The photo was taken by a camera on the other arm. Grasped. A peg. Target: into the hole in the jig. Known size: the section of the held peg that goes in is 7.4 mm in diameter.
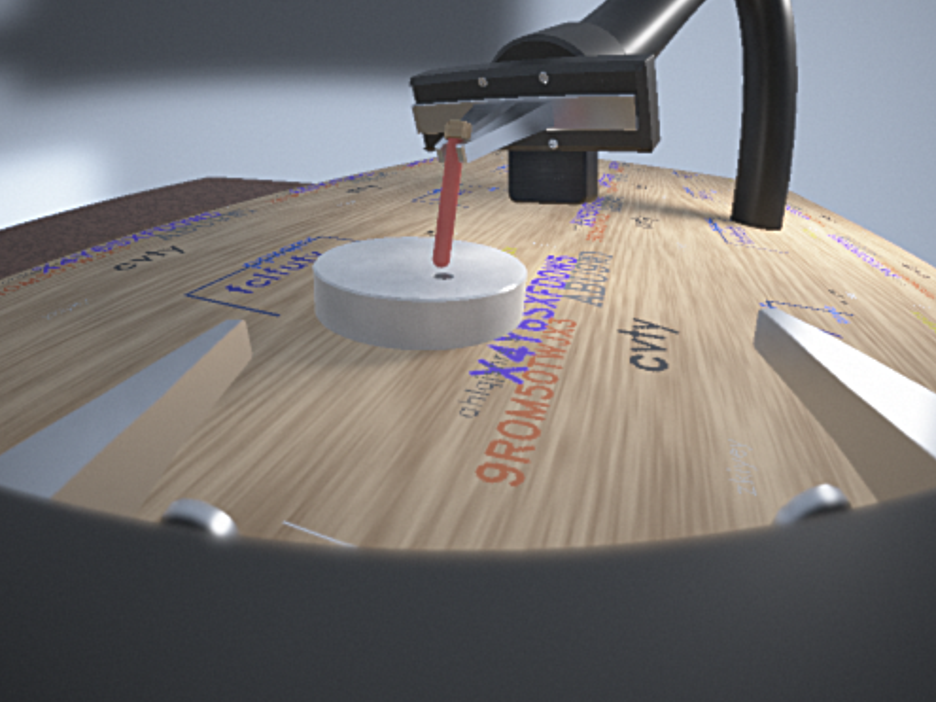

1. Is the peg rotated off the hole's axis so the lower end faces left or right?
left

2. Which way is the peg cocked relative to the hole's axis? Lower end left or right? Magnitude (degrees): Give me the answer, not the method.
4 deg left

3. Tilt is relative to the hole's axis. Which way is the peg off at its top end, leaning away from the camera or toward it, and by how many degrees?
Away from the camera, 17°

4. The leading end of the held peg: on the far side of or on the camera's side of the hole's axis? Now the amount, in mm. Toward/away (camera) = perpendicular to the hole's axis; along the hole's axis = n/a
Can't tell exactly from this view: probably between 7.0 mm to the camera's side and 4.0 mm to the far side. I'd look again from closer, or from another side.
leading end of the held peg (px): [440, 268]
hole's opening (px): [442, 276]
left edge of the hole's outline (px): [432, 275]
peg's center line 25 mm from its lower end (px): [447, 207]
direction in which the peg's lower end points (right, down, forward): [-0.12, 0.99, 0.03]
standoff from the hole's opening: 3.9 mm
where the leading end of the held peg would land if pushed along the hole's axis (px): [439, 277]
